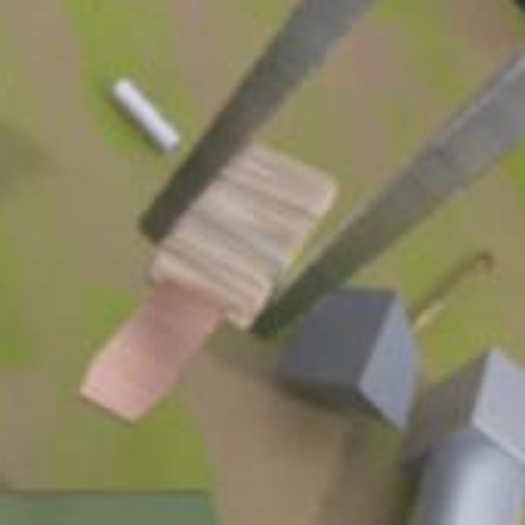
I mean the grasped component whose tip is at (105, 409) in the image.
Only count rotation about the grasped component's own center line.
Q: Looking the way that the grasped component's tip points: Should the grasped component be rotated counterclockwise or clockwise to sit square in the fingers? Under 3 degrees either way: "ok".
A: Counterclockwise
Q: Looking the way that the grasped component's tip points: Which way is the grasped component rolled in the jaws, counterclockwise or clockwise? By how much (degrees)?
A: Clockwise, 19 degrees
